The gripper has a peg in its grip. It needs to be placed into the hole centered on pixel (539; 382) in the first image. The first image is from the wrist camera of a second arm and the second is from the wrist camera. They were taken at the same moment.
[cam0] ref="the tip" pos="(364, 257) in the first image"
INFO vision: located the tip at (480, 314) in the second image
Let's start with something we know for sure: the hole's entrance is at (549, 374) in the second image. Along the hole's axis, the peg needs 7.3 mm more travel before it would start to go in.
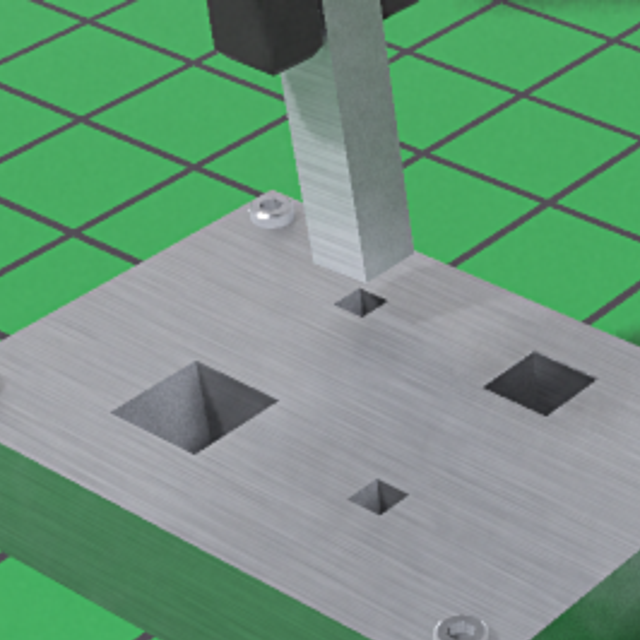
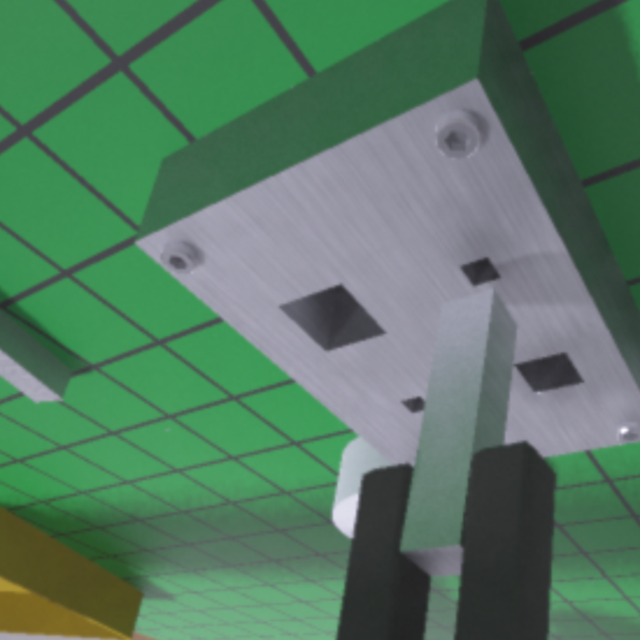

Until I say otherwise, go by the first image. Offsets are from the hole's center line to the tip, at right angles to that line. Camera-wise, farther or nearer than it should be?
Farther
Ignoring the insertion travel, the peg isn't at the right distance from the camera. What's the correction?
Bring it closer to the camera.
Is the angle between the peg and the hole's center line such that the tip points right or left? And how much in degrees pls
2.3° right
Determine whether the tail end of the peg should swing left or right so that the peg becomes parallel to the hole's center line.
Right
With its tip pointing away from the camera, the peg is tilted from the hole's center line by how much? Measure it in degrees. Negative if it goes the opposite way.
-1.4
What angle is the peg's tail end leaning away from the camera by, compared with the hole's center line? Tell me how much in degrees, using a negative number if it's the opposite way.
1.4
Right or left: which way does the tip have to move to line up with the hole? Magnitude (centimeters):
2.13 cm right
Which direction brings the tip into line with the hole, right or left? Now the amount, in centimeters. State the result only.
2.13 cm right
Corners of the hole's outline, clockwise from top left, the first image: (481, 386), (533, 350), (597, 378), (546, 415)
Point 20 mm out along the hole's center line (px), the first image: (533, 238)
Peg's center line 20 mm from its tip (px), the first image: (340, 107)
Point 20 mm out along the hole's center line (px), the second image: (544, 462)
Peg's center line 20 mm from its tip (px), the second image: (465, 416)
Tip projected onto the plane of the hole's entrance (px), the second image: (483, 279)
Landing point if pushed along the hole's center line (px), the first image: (369, 308)
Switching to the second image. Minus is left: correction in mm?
13.0 mm
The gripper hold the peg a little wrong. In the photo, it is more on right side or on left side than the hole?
Left side
